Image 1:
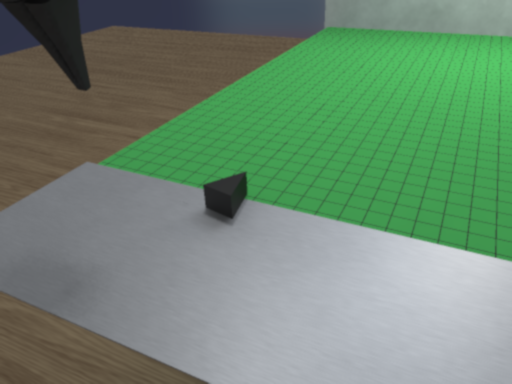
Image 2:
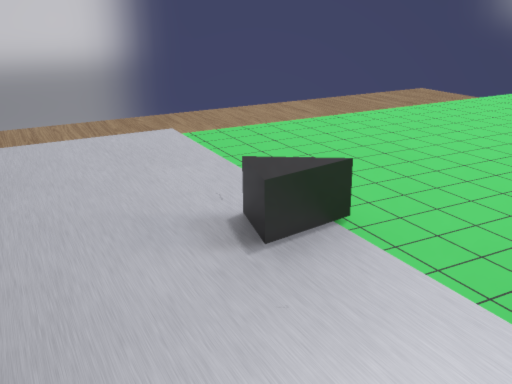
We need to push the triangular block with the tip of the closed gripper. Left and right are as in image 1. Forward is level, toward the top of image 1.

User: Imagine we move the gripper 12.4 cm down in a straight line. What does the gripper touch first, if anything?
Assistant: Nothing
